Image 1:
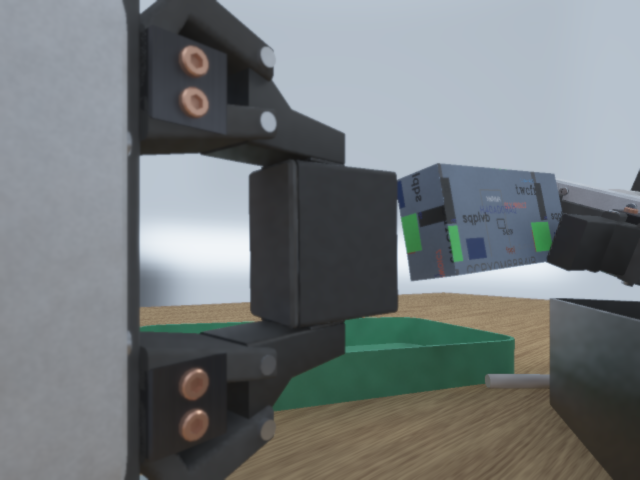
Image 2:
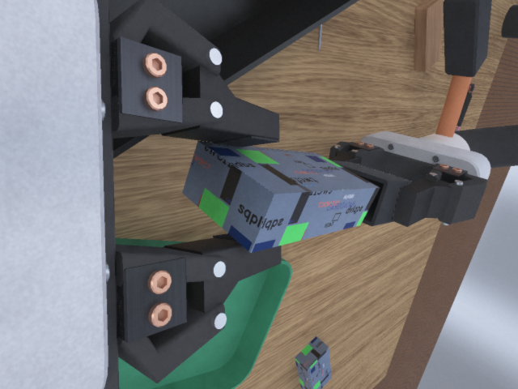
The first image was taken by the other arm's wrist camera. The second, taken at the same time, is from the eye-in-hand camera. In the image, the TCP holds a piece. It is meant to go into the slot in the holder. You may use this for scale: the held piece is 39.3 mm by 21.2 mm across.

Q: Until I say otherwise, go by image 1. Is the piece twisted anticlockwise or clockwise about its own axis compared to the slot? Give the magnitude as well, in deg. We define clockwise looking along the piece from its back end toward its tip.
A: clockwise, 10°

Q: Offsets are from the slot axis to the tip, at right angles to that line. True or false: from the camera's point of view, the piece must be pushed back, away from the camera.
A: True

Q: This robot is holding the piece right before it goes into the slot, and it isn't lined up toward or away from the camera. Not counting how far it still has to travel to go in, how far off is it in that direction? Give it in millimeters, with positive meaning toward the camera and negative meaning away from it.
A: +4.2 mm

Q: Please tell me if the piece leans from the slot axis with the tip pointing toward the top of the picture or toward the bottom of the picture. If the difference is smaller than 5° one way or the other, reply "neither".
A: neither

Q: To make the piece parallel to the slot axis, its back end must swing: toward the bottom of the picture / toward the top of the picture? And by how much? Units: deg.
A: down, 2°

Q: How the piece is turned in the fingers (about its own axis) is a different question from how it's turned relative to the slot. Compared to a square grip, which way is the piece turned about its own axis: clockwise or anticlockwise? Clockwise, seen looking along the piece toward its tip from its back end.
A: clockwise

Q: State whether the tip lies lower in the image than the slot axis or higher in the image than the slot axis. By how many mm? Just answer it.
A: higher, 6.0 mm

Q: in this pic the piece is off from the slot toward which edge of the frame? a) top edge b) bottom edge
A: a
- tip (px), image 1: [423, 224]
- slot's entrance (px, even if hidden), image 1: [370, 242]
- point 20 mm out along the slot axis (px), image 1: [411, 241]
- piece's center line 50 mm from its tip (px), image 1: [502, 221]
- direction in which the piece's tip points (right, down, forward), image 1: [-0.81, 0.05, -0.58]
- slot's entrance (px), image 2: [345, 191]
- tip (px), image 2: [337, 187]
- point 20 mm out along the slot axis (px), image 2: [327, 191]
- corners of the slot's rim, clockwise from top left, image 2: [322, 163], [384, 183], [371, 222], [313, 197]
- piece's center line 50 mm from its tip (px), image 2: [278, 190]
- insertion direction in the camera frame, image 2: [0.67, -0.03, 0.75]
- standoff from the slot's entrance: 21.4 mm
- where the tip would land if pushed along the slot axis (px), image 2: [356, 187]
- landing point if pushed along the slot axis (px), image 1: [378, 224]

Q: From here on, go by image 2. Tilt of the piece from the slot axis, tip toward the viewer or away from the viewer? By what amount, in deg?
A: away, 2°

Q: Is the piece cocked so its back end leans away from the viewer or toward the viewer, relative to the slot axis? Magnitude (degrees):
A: toward, 2°
